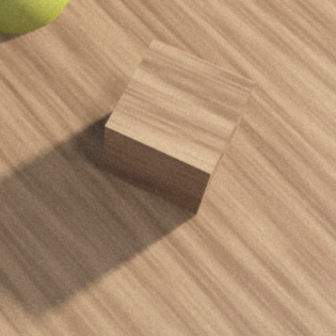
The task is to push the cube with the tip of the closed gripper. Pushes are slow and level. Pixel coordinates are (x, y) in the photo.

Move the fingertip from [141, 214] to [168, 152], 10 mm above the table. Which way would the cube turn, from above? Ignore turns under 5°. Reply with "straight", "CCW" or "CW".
straight
